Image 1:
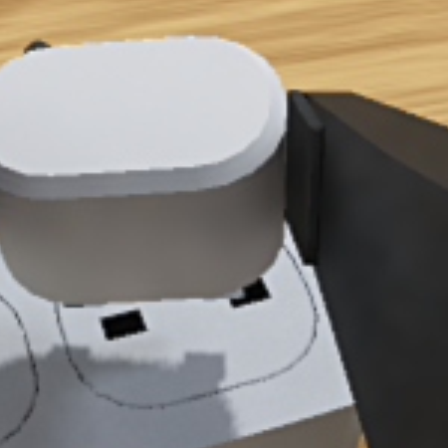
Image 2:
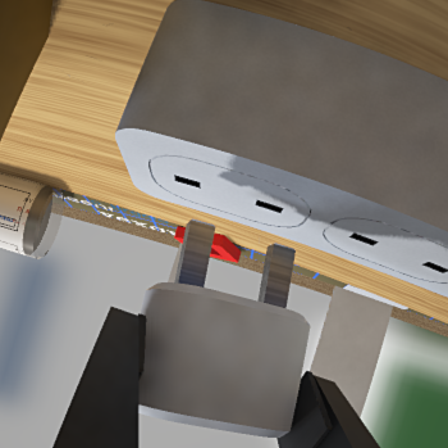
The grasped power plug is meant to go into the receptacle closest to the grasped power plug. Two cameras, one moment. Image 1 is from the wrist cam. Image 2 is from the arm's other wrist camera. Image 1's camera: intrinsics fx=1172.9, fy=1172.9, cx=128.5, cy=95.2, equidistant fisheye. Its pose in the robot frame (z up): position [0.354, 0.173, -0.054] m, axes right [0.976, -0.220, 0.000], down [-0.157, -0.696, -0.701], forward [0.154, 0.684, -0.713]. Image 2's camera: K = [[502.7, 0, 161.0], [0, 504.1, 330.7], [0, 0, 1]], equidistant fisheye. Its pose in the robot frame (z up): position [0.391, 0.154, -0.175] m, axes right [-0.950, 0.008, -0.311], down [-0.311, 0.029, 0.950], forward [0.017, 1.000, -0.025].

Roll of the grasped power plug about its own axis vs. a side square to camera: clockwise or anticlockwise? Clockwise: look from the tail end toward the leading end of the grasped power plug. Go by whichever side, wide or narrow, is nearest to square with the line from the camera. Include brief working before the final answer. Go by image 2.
Across its leading end, its midline runs from [189, 219] to [292, 249]
Square to the camera, that would run from [187, 224] to [298, 245]
So it's rolled about 19° clockwise
Final answer: Clockwise
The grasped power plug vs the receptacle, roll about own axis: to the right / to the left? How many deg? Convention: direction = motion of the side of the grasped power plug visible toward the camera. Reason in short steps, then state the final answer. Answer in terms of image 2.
Across its leading end, its midline runs from [189, 219] to [292, 249]
Matched to the receptacle, that would run from [187, 224] to [297, 246]
So it's rolled about 17° to the right
Final answer: Right, 17°
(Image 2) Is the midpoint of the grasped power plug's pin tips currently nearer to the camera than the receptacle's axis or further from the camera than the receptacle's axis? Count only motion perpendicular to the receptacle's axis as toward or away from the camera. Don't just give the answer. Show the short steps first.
Image 2: leading end at [242, 234], receptacle at [228, 193]
Image 1: leading end at [153, 293], receptacle at [186, 308]
Let g be the gap along the axis, d the offset away from image 2's camera, and s the offset to the right in image 2
s ≈ 6.6 mm
In image 2 it looks 8.7 mm out along the axis: 0.95 g + 0.32 d - 0.01 s = 8.7
In image 1 it looks 2.0 mm out along the axis: 0.56 g + 0.77 d - 0.29 s = 2.0
Solving: g = 10.0 mm, d = -2.2 mm
Final answer: Nearer
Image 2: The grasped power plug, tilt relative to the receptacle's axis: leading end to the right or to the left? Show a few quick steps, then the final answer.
Leading end at [242, 234]
30 mm back along its center line: [220, 353]
If it were straight, that would be at [206, 350]
The difference has a component of 14.1 px to the right
At about 4.13 px/mm, that's 14.1 / 4.13 = 3.4 mm
Its tail end leans asin(3.4 / 30) = 7° that way, so its leading end points to the left
Final answer: Left
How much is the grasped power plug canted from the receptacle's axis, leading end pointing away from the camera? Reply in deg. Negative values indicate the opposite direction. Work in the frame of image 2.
2
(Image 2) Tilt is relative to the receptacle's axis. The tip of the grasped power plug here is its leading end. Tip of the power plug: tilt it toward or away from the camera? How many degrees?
Toward, 2°
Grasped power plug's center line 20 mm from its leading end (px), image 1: [141, 223]
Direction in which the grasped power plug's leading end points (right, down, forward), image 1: [0.10, 0.65, 0.75]
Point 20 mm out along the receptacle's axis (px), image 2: [205, 266]
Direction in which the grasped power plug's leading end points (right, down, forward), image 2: [0.20, -0.98, 0.07]
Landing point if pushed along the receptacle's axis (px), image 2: [253, 199]
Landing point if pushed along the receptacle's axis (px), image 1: [152, 328]
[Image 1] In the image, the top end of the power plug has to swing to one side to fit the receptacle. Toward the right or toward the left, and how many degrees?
Toward the right, 6°
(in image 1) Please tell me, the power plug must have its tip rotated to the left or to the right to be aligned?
To the left.
